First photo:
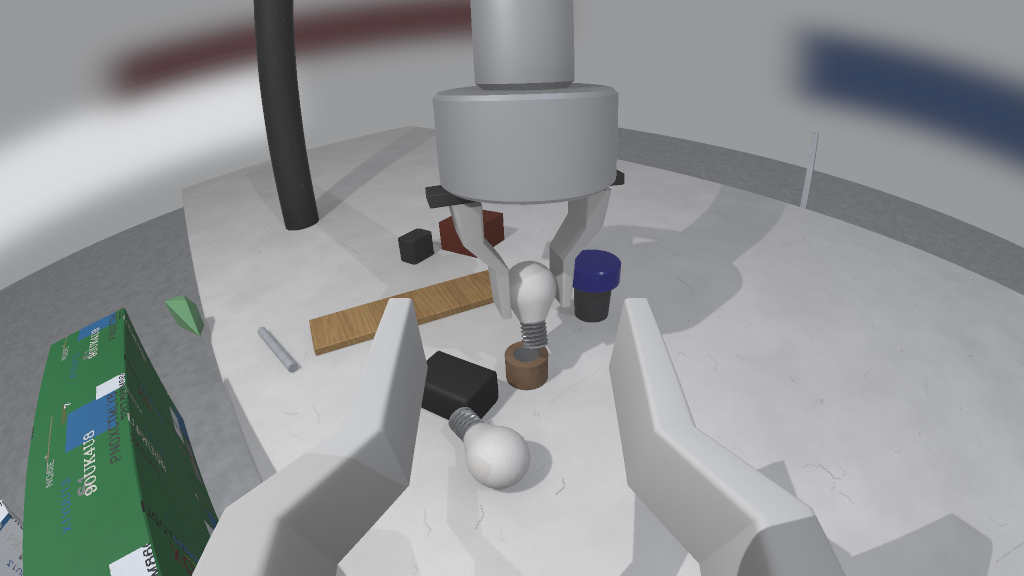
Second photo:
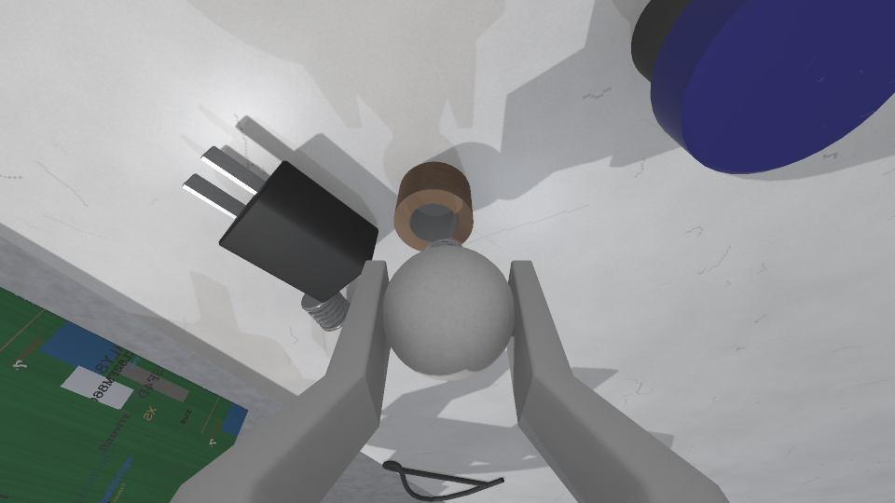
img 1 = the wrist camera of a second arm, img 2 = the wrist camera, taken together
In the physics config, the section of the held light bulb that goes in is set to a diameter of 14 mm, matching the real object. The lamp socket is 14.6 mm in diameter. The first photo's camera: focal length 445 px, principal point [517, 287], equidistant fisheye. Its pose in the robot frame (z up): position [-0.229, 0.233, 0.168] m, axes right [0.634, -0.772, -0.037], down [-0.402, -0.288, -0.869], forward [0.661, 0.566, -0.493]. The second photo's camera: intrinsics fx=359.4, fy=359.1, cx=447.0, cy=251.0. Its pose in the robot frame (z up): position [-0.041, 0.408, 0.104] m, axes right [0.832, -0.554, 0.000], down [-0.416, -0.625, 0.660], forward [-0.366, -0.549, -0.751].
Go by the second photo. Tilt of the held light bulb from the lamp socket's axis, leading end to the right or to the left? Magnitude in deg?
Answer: left, 1°
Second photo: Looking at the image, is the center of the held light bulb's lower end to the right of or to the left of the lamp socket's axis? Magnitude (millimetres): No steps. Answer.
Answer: right, 3 mm
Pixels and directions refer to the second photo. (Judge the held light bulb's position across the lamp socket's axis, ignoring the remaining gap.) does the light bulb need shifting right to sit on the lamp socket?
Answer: no
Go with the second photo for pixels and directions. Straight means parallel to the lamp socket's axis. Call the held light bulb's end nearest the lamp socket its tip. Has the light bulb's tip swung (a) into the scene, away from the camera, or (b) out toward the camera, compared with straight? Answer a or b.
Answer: a
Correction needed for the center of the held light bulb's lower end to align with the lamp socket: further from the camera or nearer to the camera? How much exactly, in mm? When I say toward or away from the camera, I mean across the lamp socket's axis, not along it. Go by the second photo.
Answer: nearer, 6 mm
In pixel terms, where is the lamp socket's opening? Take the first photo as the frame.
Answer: [526, 353]
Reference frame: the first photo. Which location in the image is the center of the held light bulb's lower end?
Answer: [535, 345]
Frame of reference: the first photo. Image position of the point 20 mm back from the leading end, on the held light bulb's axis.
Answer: [531, 308]
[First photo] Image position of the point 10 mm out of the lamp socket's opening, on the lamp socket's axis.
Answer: [525, 339]
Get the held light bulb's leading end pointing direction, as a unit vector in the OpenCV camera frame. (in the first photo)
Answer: [0.11, 0.98, 0.14]
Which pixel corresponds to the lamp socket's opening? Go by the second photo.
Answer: [433, 223]
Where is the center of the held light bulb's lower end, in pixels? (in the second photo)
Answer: [444, 260]
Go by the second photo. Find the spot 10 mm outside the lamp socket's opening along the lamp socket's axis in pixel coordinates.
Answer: [432, 245]
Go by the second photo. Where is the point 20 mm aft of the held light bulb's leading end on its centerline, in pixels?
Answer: [446, 289]
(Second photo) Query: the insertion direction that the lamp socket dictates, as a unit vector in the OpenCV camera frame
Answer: [0.00, -0.66, 0.75]
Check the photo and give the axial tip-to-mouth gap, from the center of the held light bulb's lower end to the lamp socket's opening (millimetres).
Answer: 9 mm
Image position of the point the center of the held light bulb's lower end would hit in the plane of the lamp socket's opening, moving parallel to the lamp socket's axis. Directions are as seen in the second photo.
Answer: [444, 239]
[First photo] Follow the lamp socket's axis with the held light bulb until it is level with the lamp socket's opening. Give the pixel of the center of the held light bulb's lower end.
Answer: [535, 359]
